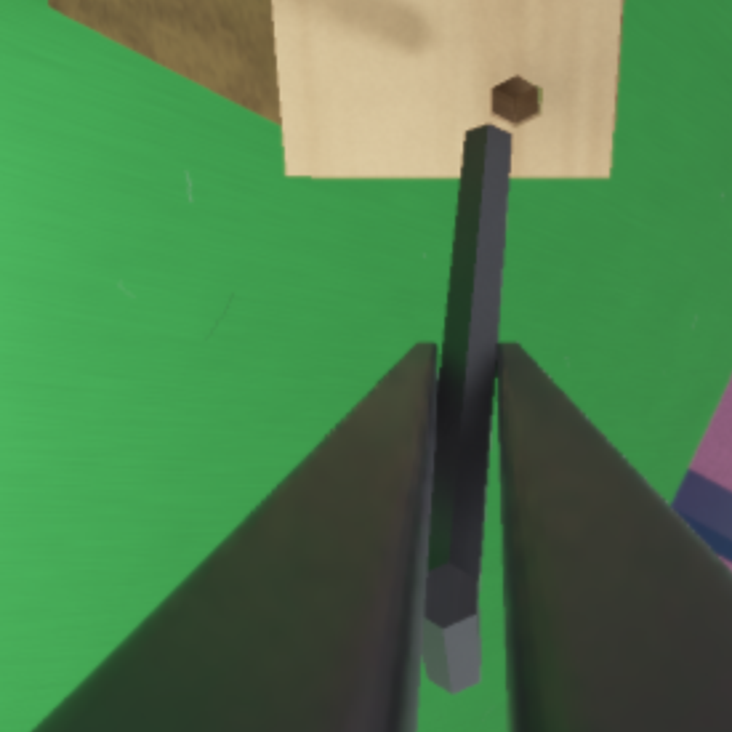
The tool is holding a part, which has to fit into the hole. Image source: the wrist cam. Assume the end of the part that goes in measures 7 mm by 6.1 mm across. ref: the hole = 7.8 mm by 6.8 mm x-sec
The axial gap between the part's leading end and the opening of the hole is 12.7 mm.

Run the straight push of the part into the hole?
Not yet. Swing the part's tail end 5° right and 18° towards the camera, pivoting on its tip. Shift the part 3.8 mm right and 1.4 mm away from the camera. Then push it straight in.
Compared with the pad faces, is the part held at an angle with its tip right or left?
right
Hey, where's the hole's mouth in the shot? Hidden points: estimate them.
(515, 101)
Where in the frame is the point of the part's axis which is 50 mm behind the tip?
(457, 493)
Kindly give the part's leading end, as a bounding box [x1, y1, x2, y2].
[468, 124, 508, 153]
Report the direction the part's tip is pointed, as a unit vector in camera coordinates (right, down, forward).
[0.07, -0.75, 0.66]
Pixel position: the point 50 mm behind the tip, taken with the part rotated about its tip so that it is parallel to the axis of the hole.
(493, 403)
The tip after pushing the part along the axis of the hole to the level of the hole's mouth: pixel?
(487, 93)
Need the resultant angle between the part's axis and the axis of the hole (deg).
19°
